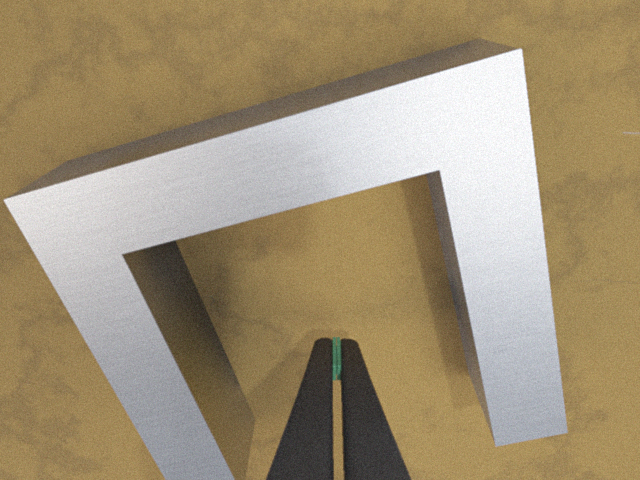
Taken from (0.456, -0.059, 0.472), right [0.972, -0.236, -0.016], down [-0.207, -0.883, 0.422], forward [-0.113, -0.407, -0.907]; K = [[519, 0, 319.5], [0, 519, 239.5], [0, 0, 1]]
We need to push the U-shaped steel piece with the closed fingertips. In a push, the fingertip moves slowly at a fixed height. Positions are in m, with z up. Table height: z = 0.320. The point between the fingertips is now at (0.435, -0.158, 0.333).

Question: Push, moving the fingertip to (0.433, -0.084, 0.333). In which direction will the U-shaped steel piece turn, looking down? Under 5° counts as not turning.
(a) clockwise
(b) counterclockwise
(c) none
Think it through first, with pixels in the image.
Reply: The push goes from (336, 343) to (266, 122).
In the image, it goes mostly up.
The center of mass is at (304, 261). Projected to the push's height, it's at (304, 255).
The push's line passes through the center of mass.
Pushing up, through the center of mass, slides it with almost no turn.
Answer: c

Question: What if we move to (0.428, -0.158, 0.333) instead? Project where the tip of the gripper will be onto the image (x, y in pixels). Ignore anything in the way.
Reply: (314, 347)

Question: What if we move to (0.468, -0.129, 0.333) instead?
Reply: (423, 243)
